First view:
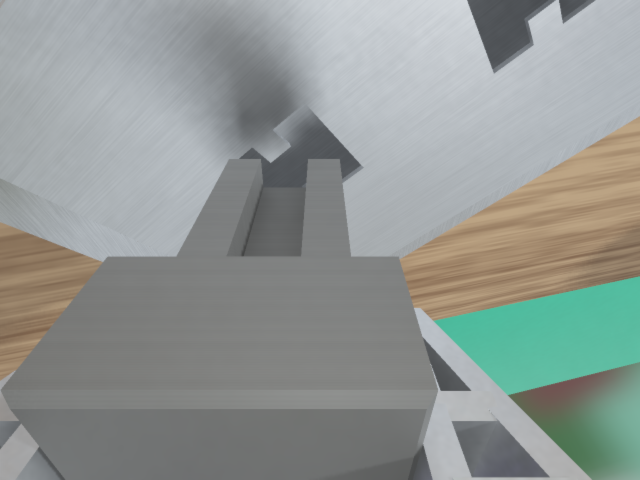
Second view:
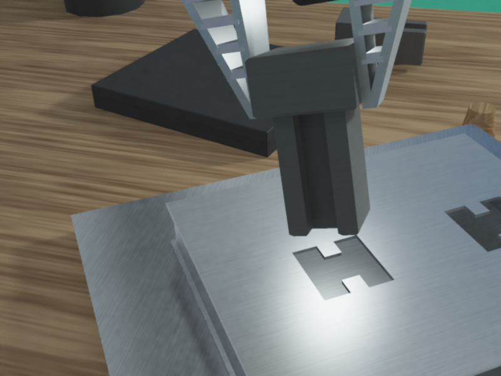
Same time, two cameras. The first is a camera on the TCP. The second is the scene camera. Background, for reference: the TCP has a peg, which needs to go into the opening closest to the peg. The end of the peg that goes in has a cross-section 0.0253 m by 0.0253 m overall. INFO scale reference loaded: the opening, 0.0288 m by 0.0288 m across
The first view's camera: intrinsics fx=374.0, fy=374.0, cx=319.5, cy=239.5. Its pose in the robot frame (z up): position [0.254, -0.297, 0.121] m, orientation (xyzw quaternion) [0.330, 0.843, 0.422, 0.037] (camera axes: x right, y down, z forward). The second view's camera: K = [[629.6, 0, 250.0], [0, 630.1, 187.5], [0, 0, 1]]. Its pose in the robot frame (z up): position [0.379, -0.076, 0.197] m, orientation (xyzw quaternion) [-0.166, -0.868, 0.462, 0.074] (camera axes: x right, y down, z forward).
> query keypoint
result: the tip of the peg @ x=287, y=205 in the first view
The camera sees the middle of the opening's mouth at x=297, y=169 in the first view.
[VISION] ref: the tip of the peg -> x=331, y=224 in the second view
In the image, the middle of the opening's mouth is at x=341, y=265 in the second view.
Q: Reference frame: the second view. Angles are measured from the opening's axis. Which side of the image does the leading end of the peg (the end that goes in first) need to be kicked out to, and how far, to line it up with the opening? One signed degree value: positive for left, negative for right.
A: 9.9°
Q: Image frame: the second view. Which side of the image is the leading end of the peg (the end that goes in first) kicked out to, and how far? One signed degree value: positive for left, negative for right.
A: -9.9°
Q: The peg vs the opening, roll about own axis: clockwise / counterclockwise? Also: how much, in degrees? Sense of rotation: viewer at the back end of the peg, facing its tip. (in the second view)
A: Clockwise, 38.8°
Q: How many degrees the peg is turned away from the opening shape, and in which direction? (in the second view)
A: 38.8° clockwise
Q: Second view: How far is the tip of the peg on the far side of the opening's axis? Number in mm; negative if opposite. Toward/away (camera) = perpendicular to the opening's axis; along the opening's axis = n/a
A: 3.4
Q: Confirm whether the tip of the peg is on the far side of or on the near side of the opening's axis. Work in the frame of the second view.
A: Far side
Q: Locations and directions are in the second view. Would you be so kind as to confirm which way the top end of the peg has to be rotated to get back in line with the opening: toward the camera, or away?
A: Toward
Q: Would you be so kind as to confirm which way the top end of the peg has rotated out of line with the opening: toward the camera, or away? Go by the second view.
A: Away
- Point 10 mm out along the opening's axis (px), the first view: x=303, y=192
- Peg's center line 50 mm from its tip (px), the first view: x=261, y=376
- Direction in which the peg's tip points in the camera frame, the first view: [0.00, -0.55, 0.83]
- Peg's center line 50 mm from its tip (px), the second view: x=314, y=91
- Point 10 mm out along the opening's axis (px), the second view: x=343, y=245
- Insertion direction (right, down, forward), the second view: [0.03, 0.83, 0.56]
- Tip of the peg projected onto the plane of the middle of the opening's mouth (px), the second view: x=329, y=258
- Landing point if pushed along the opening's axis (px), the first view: x=277, y=164
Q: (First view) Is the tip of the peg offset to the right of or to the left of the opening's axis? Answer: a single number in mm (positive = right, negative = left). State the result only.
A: -4.9
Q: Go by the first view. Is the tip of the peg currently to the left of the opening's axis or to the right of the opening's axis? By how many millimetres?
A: Left, 4.9 mm
